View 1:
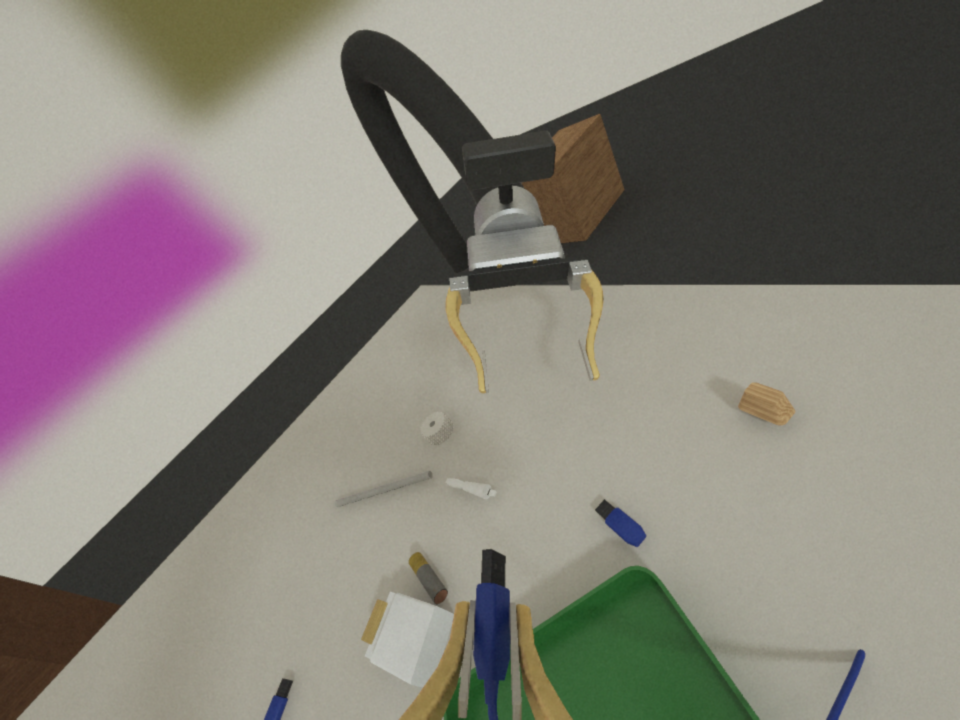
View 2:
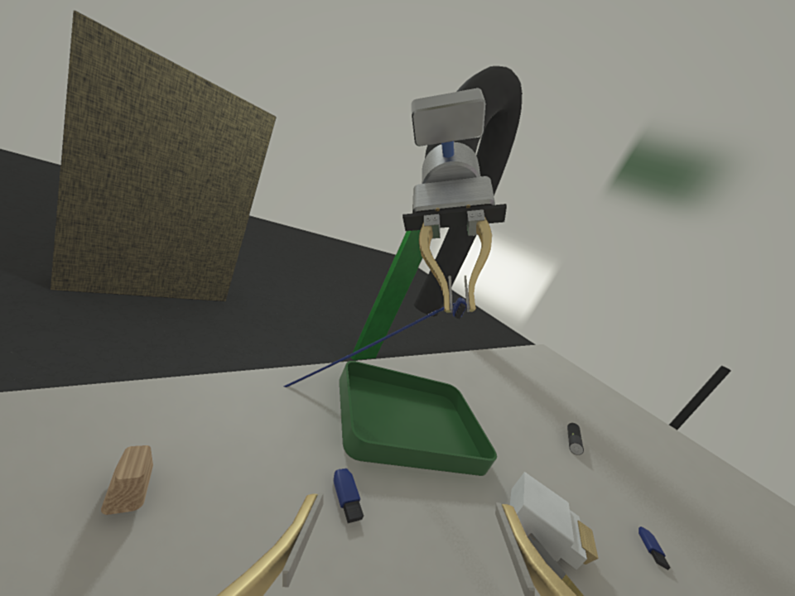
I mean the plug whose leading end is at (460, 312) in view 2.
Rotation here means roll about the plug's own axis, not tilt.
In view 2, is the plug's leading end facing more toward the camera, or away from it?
Toward
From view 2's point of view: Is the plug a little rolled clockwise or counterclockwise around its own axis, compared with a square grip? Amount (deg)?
Clockwise, 30°
